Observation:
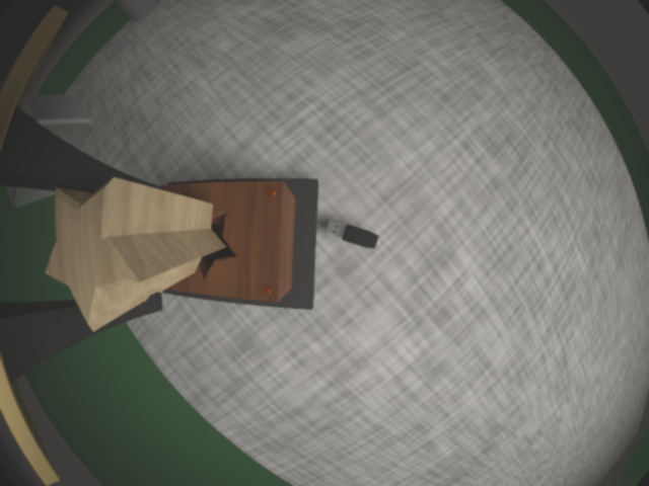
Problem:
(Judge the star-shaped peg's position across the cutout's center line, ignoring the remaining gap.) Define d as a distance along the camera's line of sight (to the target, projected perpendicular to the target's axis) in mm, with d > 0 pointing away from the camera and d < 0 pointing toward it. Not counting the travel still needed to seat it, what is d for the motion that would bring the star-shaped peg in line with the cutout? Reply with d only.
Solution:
-3.5

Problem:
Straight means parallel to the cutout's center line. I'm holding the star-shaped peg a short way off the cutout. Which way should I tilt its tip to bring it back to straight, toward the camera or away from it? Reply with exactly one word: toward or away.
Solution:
toward

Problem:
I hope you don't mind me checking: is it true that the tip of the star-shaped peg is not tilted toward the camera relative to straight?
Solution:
Yes

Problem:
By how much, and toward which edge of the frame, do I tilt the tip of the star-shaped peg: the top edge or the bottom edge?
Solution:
4.7° toward the bottom edge

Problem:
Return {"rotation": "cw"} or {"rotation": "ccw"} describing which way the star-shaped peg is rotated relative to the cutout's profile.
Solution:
{"rotation": "ccw"}

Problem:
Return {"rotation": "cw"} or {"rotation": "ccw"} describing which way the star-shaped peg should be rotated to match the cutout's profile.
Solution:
{"rotation": "cw"}

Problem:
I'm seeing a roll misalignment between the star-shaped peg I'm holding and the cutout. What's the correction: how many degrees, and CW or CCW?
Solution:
2.2° CW

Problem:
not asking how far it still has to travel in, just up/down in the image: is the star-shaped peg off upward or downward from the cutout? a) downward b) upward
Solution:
b
